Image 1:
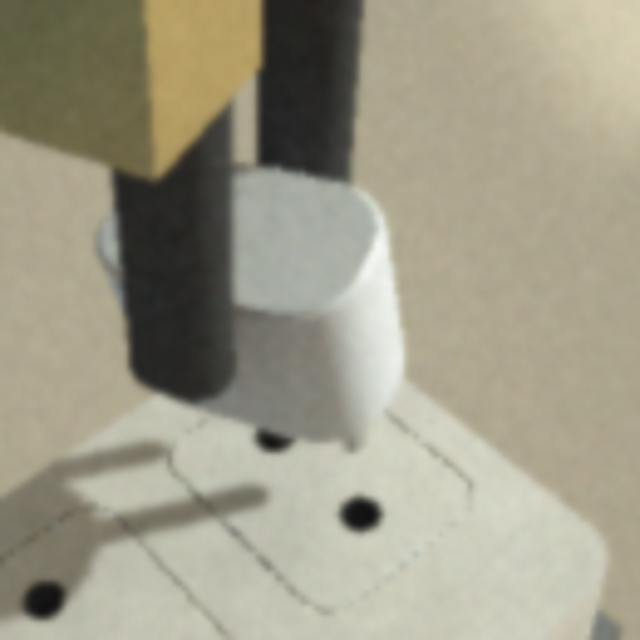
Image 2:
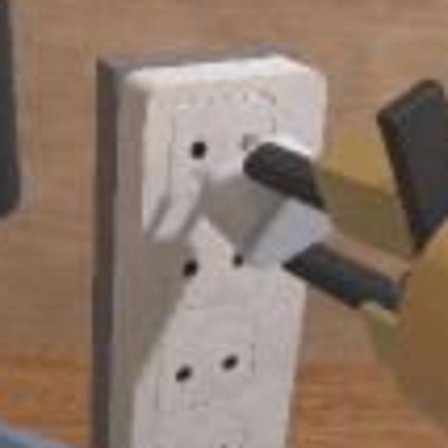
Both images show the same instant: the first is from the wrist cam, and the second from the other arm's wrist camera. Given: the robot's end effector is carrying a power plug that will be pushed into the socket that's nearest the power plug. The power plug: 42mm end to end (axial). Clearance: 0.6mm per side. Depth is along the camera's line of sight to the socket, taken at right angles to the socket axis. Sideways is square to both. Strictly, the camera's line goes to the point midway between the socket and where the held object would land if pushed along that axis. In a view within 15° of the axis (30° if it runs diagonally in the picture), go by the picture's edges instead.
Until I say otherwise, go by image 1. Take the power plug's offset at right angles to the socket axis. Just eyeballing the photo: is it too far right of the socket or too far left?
It's too far left.

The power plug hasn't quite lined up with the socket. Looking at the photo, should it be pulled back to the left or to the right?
It should be pulled back to the right.

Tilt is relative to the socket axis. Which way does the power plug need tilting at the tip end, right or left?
Left

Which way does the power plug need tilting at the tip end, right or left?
Left

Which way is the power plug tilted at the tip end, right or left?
Right

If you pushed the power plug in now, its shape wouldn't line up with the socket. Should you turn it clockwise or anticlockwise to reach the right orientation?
Turn it clockwise.

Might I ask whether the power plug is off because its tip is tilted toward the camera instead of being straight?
No

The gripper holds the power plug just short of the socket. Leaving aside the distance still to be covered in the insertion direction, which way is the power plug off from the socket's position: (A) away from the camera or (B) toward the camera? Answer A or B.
A
